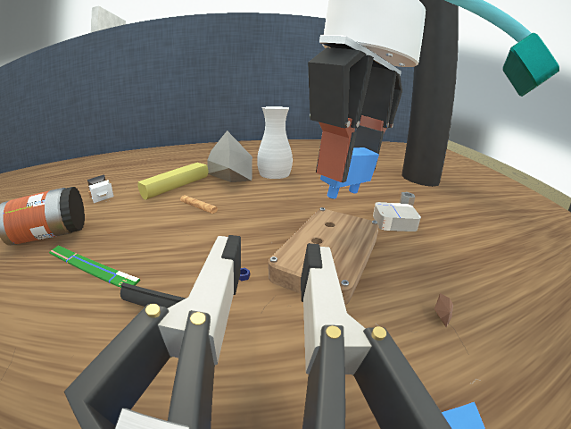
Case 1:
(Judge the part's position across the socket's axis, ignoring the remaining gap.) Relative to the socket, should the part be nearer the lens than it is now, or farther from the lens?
Nearer

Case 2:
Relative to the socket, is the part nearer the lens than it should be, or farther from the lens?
Farther

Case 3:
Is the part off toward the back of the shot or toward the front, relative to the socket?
Toward the back

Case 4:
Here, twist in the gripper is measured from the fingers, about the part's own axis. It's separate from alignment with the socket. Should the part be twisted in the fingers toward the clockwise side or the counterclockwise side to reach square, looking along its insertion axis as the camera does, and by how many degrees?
the counterclockwise side, 10 degrees

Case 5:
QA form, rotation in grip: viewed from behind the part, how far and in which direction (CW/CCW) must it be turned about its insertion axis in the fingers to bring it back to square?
10° CCW

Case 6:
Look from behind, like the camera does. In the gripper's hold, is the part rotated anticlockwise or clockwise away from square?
It's rotated clockwise by 10 degrees.

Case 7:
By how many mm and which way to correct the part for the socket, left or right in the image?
13.1 mm left

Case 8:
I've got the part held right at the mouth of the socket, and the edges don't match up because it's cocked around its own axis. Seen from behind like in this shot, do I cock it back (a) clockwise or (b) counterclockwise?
b

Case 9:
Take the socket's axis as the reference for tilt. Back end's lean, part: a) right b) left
a
